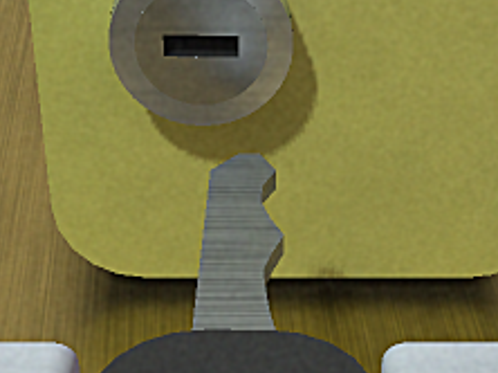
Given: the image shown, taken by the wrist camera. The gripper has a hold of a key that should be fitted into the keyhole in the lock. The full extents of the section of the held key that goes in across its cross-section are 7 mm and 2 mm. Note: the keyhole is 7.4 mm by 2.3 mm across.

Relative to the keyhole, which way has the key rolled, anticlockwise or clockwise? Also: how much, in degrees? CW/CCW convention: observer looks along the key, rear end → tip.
anticlockwise, 2°

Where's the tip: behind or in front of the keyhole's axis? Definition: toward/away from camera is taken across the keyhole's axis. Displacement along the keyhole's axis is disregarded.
behind

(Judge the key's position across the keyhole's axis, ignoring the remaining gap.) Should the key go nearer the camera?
Yes

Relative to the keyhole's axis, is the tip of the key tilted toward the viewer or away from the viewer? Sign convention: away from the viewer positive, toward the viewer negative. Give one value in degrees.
+2

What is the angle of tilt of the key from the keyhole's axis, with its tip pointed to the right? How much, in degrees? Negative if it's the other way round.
+3
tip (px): (248, 163)
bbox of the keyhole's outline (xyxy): [163, 34, 239, 57]
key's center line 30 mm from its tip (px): (236, 366)
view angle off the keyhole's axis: 27°
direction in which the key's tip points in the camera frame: [0.01, -0.60, 0.80]
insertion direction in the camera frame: [-0.04, -0.63, 0.78]
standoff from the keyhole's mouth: 8.6 mm
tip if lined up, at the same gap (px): (199, 90)
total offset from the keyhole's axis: 9.2 mm
